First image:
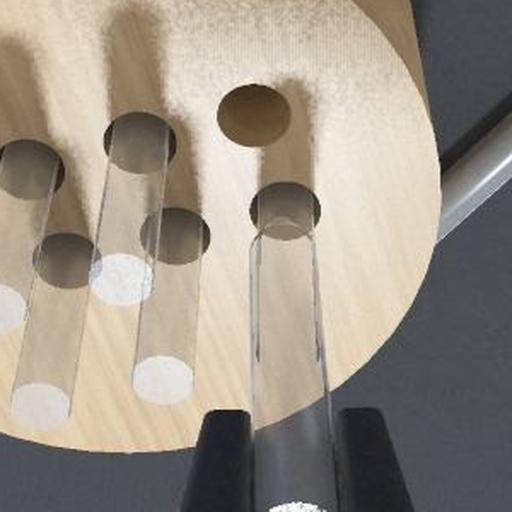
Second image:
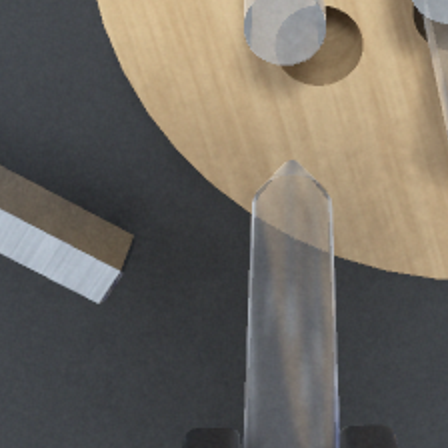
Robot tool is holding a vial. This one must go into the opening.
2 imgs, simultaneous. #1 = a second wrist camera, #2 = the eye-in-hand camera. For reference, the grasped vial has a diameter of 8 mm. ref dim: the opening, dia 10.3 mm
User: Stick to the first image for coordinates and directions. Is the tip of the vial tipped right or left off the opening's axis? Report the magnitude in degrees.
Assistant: Left, 1°

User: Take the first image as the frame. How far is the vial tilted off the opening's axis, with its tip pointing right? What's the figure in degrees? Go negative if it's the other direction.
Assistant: -1

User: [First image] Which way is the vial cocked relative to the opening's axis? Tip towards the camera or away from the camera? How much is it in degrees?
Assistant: Away, 6°

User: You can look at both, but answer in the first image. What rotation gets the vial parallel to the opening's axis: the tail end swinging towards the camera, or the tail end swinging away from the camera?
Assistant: Away

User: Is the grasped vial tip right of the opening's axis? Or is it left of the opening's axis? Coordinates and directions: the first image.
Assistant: Right

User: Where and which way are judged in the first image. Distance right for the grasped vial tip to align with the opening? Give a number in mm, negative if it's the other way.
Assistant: -4

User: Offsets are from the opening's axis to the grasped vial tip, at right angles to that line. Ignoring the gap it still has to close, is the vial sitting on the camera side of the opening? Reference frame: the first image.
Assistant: Yes

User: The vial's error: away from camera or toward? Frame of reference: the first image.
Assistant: Toward the camera.
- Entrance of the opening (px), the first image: (253, 116)
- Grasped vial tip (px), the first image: (281, 223)
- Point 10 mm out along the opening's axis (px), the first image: (253, 155)
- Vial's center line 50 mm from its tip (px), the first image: (294, 489)
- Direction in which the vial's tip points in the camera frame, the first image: [-0.02, -0.42, 0.91]
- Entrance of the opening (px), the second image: (319, 45)
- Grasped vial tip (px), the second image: (292, 168)
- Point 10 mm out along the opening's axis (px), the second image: (321, 82)
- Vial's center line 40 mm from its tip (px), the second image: (291, 435)
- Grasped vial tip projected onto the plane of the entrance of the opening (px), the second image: (288, 56)
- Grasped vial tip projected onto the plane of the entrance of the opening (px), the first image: (279, 107)

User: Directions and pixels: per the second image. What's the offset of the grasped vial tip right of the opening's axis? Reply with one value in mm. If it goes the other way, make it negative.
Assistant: -4

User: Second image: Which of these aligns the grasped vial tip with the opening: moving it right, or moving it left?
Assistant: Right

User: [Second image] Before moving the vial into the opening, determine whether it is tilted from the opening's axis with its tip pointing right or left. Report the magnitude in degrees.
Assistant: Right, 1°
